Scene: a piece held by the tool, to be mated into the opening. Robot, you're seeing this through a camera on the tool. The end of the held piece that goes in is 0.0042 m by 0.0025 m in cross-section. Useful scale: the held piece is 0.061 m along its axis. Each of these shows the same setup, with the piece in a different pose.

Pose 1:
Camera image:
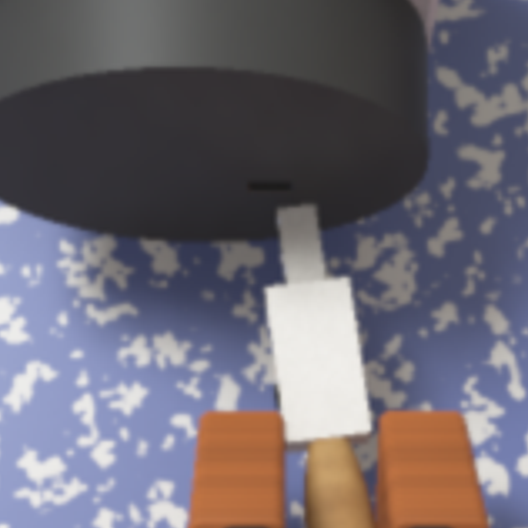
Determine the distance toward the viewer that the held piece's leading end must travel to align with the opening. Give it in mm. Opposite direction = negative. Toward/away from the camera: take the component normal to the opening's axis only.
5
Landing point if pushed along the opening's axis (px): [295, 202]

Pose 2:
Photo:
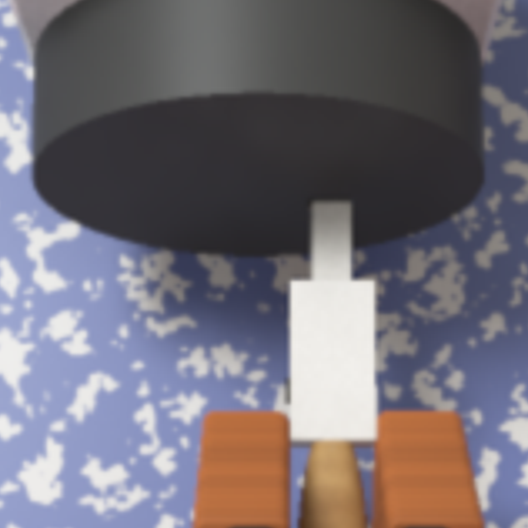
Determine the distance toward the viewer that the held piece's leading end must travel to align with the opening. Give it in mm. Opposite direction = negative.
-3
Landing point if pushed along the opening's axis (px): [330, 194]

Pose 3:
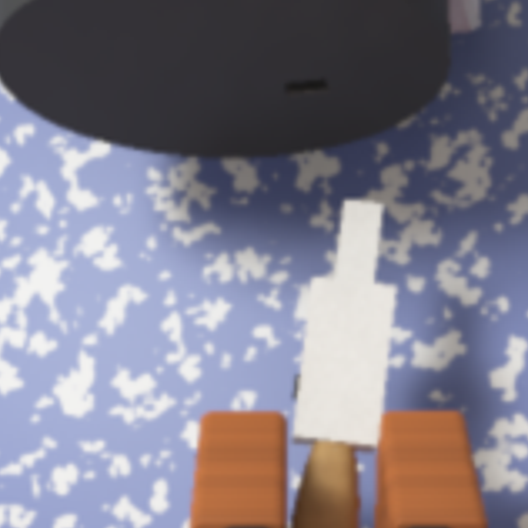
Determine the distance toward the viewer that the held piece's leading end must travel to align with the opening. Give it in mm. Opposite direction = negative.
2
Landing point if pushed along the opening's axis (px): [361, 93]

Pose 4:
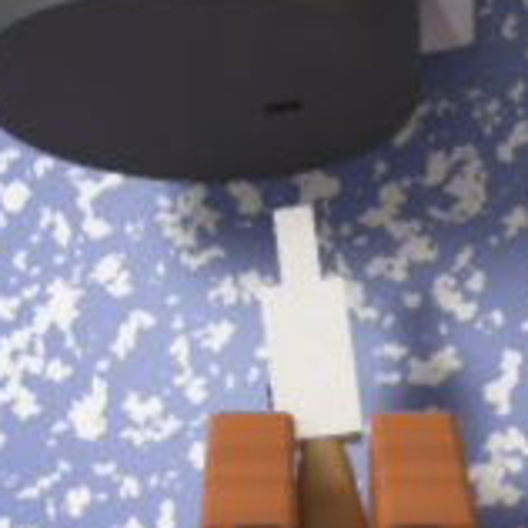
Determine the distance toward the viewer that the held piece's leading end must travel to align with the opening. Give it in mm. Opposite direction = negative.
3
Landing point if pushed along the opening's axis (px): [293, 118]

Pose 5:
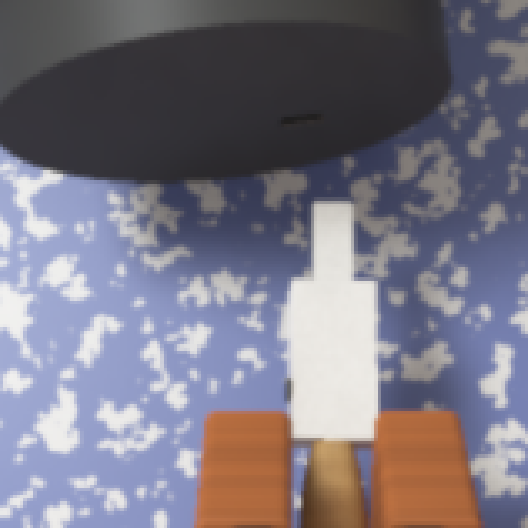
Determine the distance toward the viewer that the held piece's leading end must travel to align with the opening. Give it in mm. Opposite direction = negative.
2
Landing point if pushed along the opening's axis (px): [321, 122]

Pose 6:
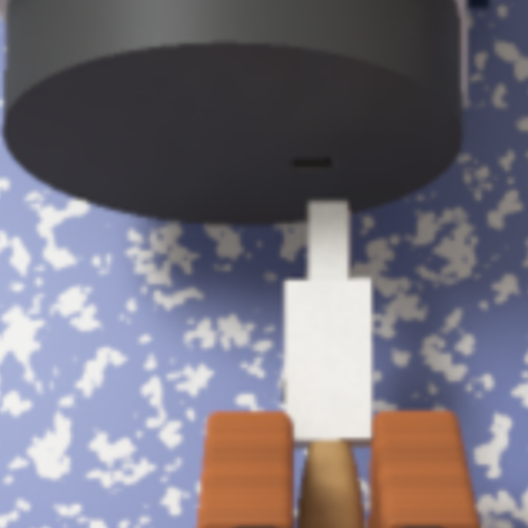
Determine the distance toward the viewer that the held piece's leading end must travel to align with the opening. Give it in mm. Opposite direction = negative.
1
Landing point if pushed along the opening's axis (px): [328, 167]

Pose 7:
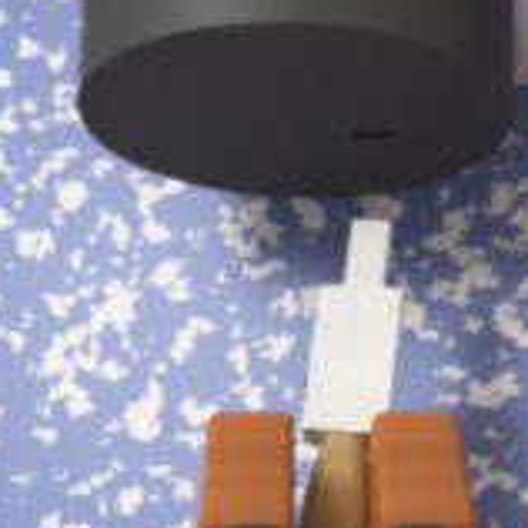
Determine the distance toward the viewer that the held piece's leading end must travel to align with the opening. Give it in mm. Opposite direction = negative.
0
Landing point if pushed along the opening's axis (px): [374, 137]
